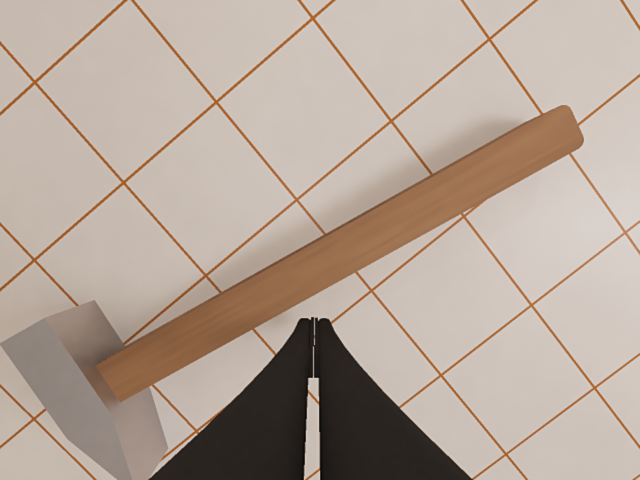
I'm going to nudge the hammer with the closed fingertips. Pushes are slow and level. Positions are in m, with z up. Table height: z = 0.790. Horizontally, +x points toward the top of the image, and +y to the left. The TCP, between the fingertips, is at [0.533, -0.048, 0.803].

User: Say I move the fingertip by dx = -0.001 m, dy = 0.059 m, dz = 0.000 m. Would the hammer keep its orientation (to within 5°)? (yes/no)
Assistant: no

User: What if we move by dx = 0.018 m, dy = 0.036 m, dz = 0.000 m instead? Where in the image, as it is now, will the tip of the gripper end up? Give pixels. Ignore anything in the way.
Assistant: [234, 287]

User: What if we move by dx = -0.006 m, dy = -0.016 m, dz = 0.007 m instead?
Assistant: [351, 346]

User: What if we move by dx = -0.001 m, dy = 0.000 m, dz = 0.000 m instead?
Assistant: [314, 327]
